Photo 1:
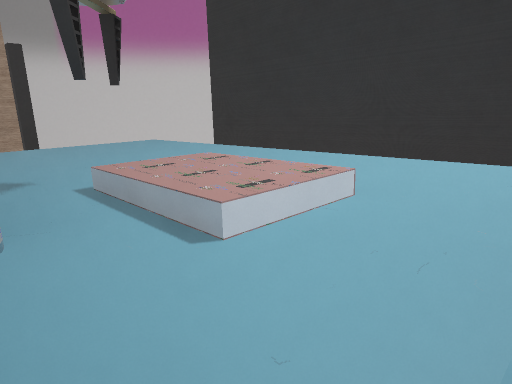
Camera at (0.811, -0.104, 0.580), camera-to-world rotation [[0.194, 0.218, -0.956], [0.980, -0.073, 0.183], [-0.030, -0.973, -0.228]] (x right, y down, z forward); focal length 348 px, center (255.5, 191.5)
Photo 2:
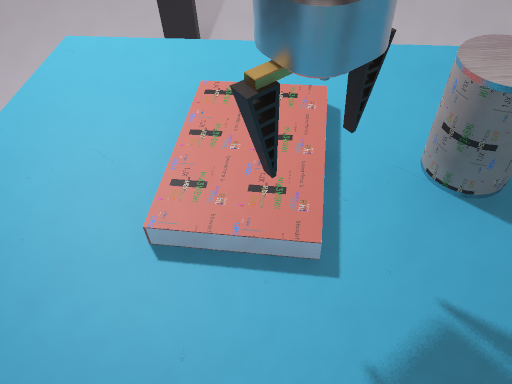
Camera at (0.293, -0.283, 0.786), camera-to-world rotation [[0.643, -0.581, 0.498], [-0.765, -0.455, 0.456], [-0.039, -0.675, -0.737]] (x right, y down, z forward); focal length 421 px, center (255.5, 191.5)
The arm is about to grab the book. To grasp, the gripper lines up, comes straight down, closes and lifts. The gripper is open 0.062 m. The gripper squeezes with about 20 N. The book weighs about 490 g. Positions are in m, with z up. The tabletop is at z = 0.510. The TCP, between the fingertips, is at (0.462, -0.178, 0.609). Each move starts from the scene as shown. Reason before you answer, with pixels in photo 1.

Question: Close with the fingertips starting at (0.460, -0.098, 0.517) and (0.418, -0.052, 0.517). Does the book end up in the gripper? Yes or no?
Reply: Open fingertips: (195, 176) and (234, 167)
Their height above the table: 0.007 m
Way in: a finger hits the book at (189, 162).
Answer: No

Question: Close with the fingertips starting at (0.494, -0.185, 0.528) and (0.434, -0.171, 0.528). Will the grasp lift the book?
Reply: Open fingertips: (93, 177) and (122, 166)
Their height above the table: 0.018 m
Way in: clear.
The fingers overlap it by 0.005 m from their tips.
They meet a corner or a slope.
That's too steep for friction to hold.
Answer: No

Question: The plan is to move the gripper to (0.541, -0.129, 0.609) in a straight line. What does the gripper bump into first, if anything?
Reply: Path of the gripper's tip: (99, 82) to (146, 72)
Height above the table: 0.099 m to 0.099 m
Nothing is in the way.
Answer: Nothing
